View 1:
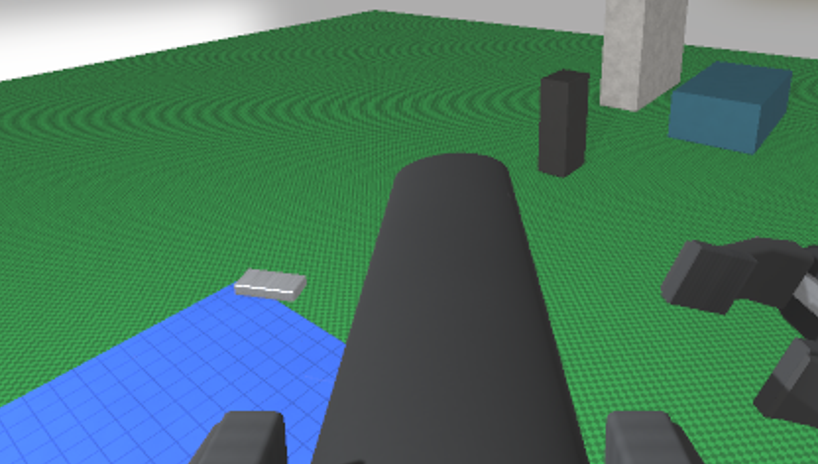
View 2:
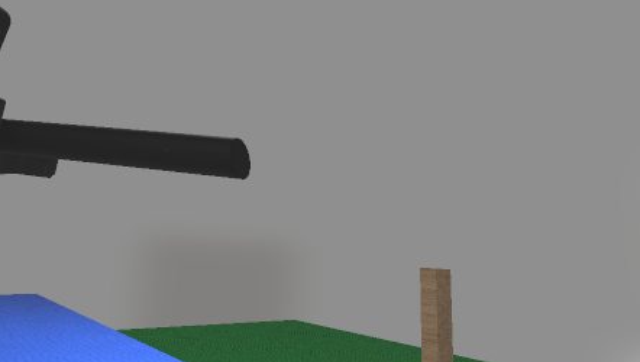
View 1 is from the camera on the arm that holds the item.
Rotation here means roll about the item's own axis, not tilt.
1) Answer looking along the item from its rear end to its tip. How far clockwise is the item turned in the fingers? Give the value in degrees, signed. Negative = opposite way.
-4

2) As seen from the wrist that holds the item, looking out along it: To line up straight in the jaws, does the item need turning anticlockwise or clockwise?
Clockwise

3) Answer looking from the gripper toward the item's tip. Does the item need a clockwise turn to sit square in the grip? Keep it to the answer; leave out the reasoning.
Yes

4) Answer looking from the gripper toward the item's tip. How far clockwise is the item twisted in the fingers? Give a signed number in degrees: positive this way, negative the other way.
-4

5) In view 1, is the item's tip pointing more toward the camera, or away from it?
Away
